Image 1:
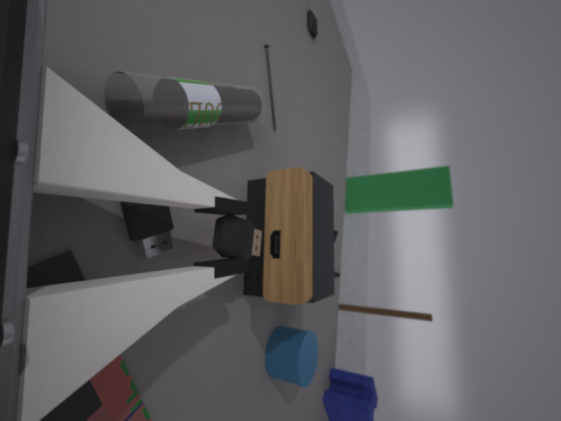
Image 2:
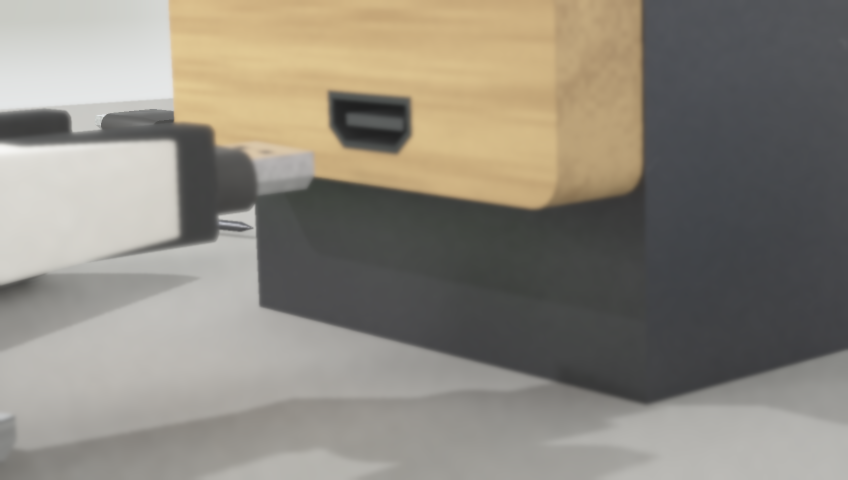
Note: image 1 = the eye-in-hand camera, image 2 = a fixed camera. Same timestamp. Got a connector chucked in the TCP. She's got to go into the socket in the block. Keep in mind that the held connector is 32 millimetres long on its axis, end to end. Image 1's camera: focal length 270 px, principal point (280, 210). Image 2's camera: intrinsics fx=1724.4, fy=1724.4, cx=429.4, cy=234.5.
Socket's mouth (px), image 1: (275, 244)
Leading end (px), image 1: (257, 243)
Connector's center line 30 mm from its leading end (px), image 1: (221, 233)
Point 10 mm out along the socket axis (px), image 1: (266, 243)
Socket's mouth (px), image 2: (369, 122)
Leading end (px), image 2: (286, 164)
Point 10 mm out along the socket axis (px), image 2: (302, 129)
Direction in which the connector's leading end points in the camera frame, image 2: [0.83, -0.13, 0.54]
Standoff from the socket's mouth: 0.0125 m
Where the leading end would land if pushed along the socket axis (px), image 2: (370, 154)
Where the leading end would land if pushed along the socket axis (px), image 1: (269, 244)
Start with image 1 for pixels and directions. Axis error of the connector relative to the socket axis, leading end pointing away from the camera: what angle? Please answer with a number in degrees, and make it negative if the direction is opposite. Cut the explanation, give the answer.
-1.4
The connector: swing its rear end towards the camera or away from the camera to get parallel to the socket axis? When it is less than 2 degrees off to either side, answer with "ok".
ok
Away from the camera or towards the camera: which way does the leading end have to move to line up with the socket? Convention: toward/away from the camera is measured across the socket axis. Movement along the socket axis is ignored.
Towards
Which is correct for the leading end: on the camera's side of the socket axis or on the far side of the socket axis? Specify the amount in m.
Far side, 0.0039 m
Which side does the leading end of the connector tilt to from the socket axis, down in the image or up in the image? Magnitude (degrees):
Down, 6.3 degrees
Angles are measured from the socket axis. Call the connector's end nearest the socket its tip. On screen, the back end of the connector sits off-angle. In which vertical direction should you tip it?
Down
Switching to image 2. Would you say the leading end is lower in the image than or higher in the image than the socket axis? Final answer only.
Lower
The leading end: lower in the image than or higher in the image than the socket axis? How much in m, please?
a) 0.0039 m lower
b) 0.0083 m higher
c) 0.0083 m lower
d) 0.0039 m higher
a
